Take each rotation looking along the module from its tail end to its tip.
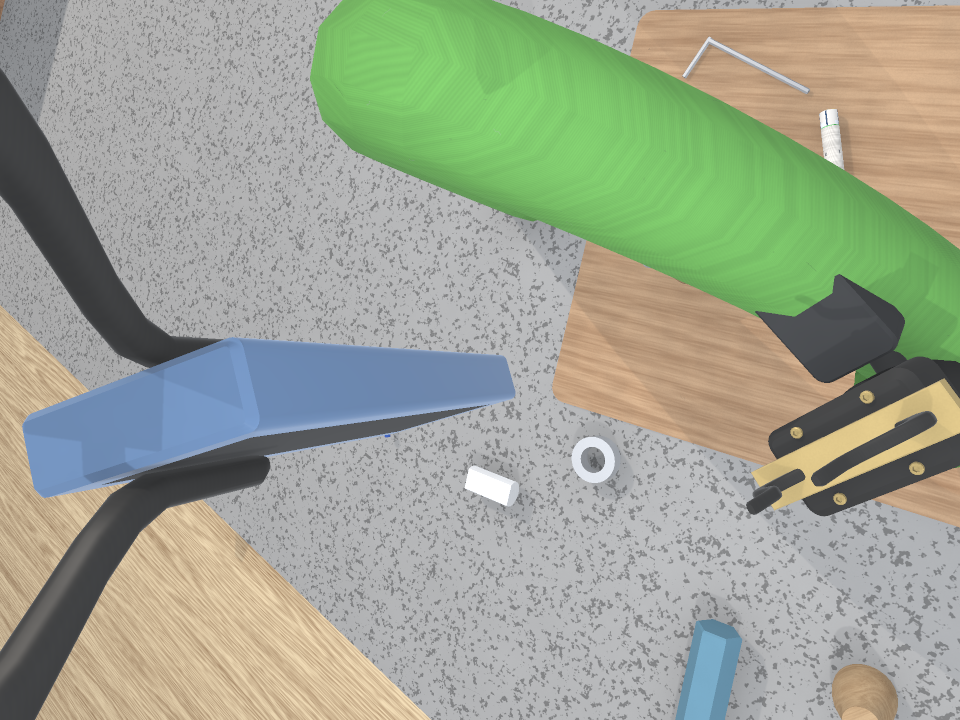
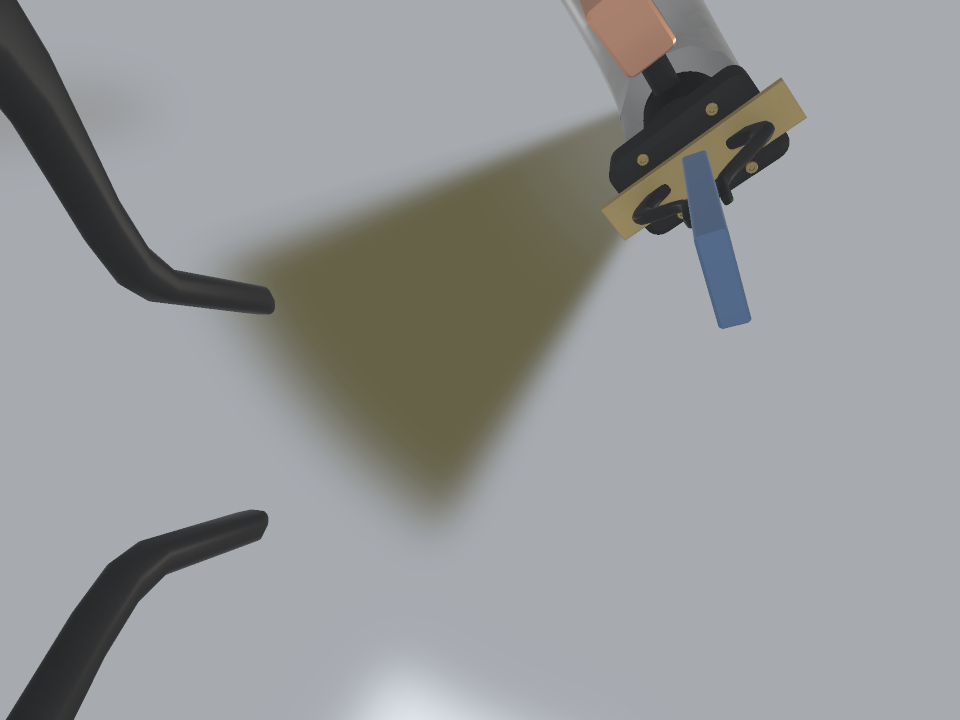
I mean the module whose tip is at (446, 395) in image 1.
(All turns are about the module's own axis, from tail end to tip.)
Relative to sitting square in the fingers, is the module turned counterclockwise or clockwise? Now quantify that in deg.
18° counterclockwise
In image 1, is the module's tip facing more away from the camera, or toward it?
away
